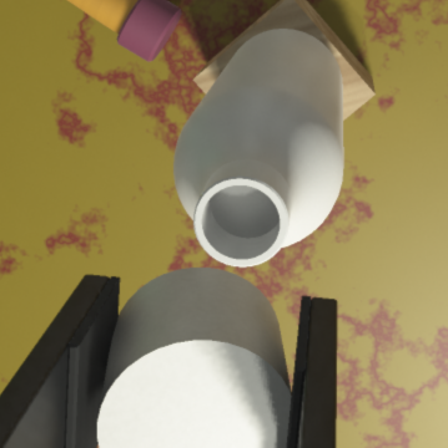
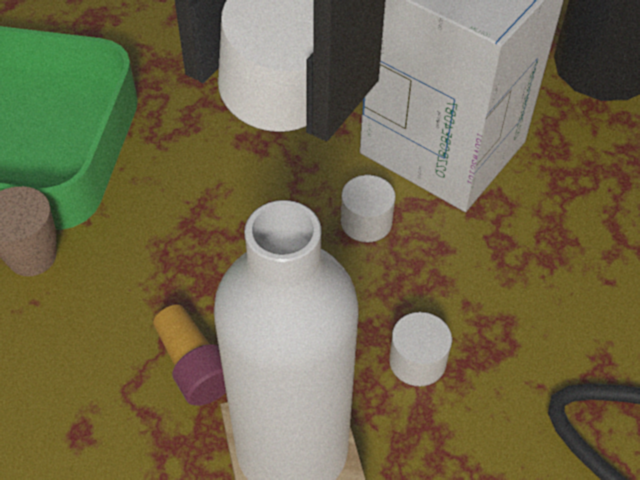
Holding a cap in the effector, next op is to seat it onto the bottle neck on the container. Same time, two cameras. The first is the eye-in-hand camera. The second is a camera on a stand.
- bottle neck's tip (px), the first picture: (240, 222)
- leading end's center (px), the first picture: (197, 342)
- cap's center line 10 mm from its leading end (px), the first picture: (197, 386)
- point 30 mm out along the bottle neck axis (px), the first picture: (218, 293)
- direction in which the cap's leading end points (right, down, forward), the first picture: [-0.13, -0.26, 0.96]
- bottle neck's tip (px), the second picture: (282, 229)
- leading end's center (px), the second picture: (275, 85)
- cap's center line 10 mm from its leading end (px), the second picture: (280, 51)
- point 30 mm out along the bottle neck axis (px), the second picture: (279, 143)
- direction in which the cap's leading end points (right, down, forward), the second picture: [-0.13, 0.48, 0.87]
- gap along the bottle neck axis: 46.3 mm
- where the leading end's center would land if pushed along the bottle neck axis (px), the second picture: (281, 226)
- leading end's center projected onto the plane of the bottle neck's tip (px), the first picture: (237, 219)
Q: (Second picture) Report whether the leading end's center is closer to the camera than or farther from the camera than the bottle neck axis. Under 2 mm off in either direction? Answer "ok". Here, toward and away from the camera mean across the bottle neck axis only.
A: ok
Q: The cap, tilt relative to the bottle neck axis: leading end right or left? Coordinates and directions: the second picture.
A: left
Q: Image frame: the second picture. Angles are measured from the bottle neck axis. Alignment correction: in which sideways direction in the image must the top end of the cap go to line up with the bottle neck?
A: Left
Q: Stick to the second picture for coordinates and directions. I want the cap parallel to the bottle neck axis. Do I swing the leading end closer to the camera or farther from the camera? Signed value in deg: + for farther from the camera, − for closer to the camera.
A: -7
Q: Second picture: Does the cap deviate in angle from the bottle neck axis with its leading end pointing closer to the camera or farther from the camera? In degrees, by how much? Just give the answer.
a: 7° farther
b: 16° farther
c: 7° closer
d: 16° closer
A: a
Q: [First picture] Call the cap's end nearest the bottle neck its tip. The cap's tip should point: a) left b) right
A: b
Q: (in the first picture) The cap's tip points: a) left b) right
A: a
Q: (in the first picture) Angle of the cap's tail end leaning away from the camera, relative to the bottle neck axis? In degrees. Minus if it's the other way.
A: 0
